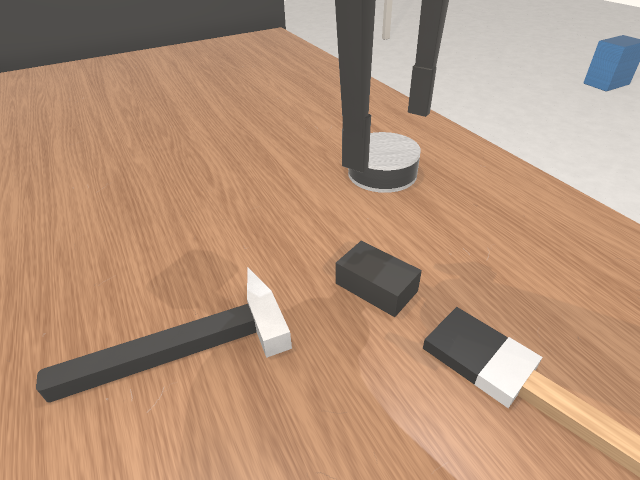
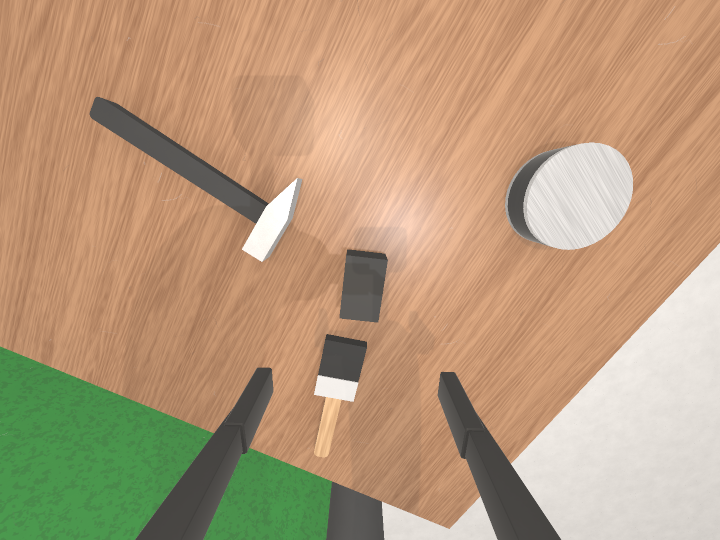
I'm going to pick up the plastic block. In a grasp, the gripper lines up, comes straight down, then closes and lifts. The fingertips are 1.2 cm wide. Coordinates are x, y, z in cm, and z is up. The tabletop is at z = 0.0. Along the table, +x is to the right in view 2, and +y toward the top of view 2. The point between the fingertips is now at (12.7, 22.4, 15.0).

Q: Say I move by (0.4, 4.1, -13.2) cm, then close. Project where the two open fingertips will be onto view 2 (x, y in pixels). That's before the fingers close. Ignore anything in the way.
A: (317, 247) and (407, 249)

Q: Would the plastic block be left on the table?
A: Yes

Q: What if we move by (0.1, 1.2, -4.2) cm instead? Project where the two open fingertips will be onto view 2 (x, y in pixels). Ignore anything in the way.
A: (294, 320) and (424, 323)

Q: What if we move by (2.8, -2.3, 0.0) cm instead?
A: (330, 417) and (488, 420)

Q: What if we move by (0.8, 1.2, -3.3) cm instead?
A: (300, 325) and (437, 329)

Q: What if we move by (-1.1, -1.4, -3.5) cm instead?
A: (274, 362) and (404, 365)

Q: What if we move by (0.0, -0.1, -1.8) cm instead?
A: (283, 358) and (429, 362)

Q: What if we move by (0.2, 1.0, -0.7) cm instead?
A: (279, 354) and (440, 358)

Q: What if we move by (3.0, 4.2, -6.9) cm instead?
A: (341, 263) and (459, 266)

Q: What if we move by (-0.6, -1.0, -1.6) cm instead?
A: (272, 376) and (417, 380)
